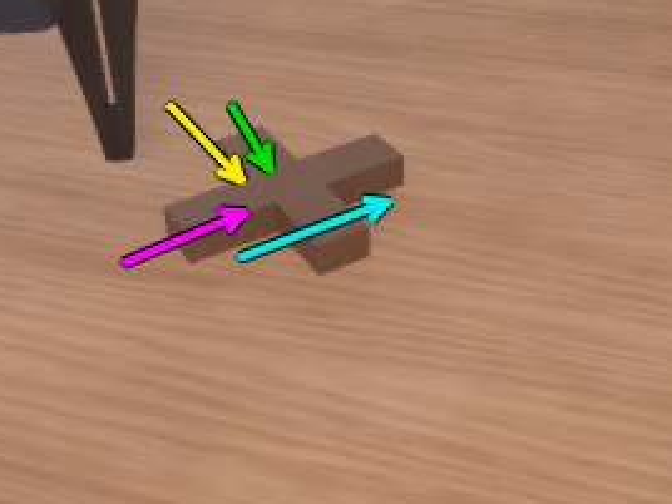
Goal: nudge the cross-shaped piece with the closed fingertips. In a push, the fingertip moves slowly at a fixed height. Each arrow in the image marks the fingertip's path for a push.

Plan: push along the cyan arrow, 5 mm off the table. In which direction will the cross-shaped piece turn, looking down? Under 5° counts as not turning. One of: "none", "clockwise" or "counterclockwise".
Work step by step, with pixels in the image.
The push goes from (241, 257) to (387, 201).
In the image, it goes mostly right.
The center of mass is at (288, 195).
The push's line passes below the center of mass.
Pushing right, below the center of mass, turns it counterclockwise.
Answer: counterclockwise
